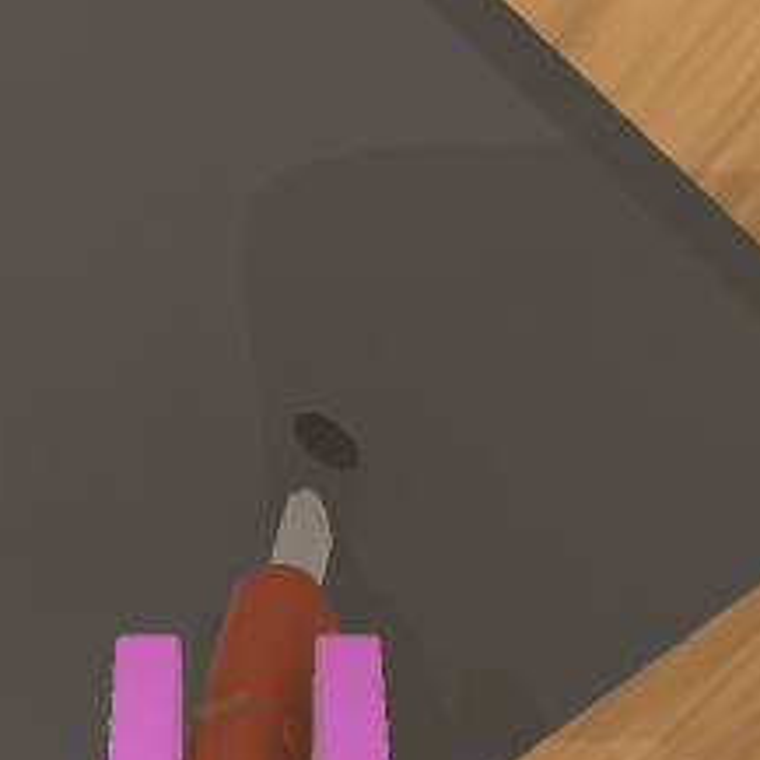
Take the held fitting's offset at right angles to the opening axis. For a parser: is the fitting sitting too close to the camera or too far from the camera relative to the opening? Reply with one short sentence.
It is too far from the camera.

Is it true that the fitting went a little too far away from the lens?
Yes

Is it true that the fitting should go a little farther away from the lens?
No

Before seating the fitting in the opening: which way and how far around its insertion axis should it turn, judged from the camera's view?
counterclockwise 20°

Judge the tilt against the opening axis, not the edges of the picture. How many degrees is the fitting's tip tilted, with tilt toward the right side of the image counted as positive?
7°

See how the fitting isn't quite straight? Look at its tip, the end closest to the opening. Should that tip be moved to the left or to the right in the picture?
Left

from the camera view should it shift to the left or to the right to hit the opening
to the right
